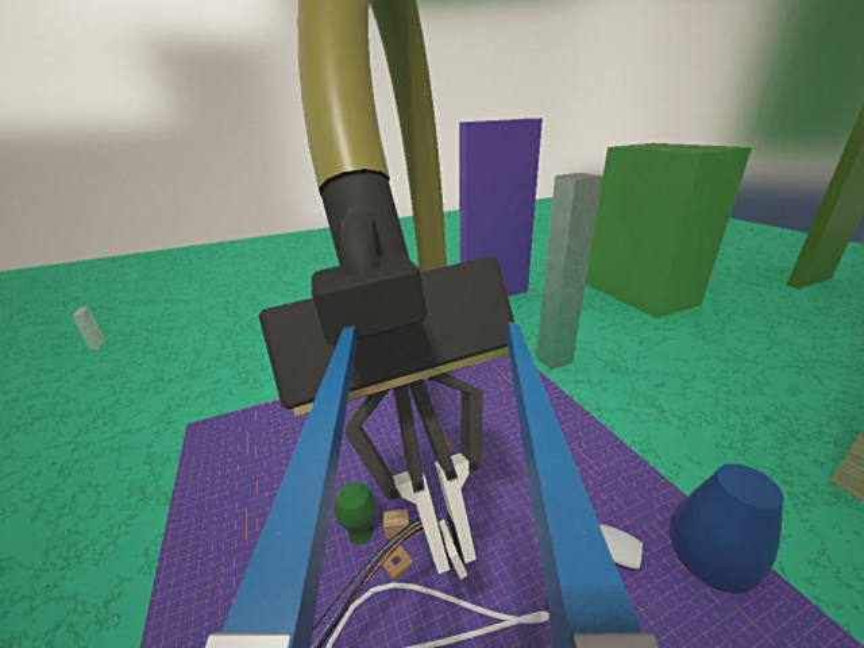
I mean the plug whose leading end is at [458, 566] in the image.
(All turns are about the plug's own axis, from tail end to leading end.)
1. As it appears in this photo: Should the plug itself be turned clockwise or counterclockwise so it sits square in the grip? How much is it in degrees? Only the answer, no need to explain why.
10° clockwise
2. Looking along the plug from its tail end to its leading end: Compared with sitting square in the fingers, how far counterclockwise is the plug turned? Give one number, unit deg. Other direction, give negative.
-10
